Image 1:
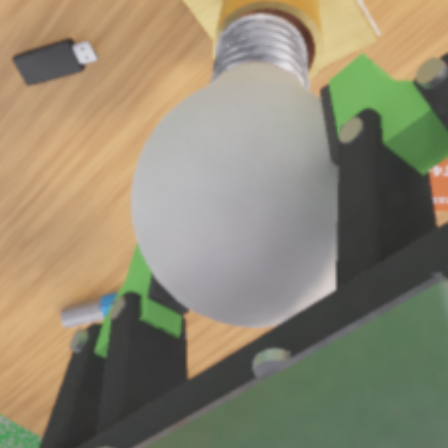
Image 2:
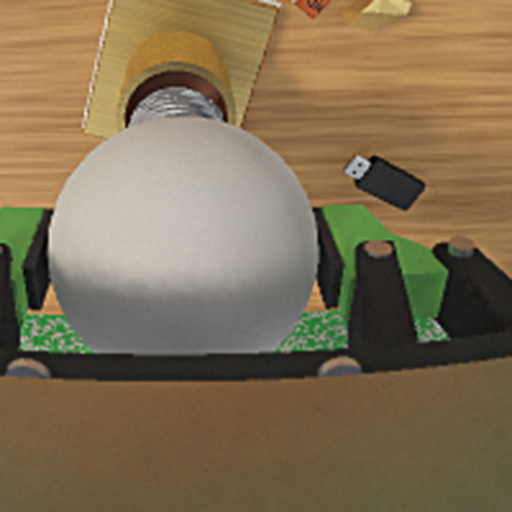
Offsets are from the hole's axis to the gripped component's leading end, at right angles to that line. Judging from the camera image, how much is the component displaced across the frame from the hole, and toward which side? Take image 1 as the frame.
2 mm toward the left

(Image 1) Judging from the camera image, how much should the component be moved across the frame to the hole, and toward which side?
2 mm toward the right

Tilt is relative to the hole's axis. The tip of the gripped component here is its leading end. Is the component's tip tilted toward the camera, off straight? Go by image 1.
Yes.

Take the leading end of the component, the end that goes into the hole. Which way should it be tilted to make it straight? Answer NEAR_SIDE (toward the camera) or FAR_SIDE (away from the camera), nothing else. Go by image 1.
FAR_SIDE

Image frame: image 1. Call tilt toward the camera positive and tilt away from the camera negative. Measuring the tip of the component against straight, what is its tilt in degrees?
+2°

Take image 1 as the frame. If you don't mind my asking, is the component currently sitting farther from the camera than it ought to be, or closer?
closer

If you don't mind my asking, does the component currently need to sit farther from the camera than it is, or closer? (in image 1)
farther
